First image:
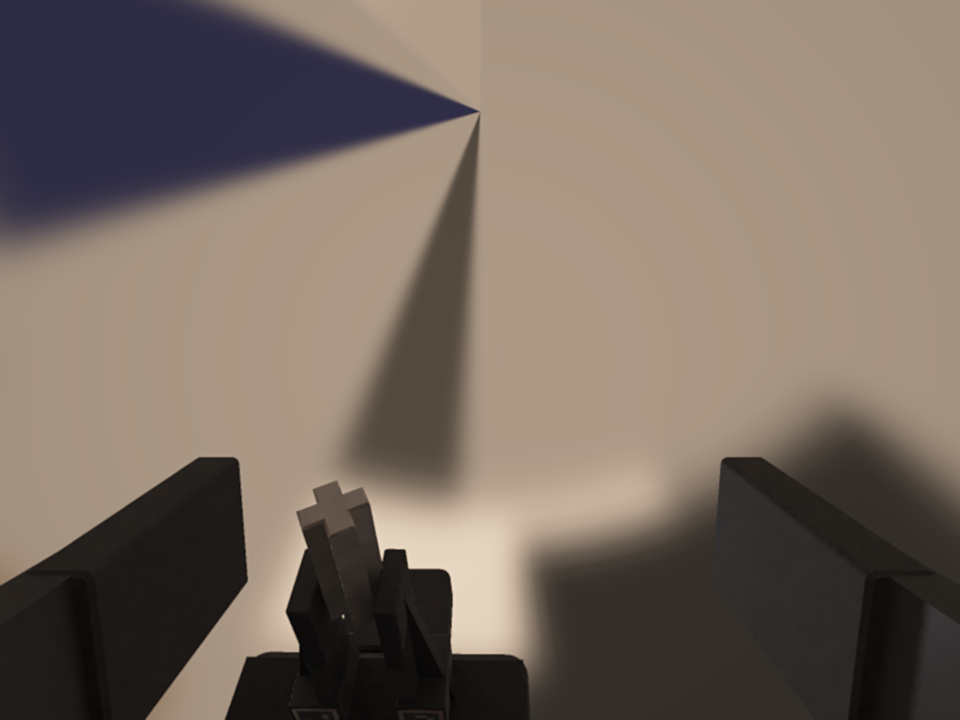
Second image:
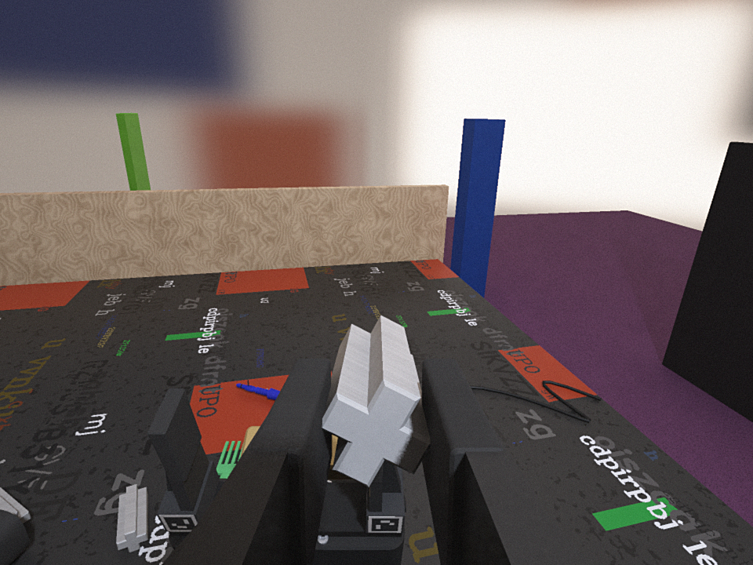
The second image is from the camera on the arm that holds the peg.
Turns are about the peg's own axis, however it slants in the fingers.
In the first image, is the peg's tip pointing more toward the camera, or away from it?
Toward

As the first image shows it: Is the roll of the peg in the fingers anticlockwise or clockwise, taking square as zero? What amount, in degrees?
Anticlockwise, 28°
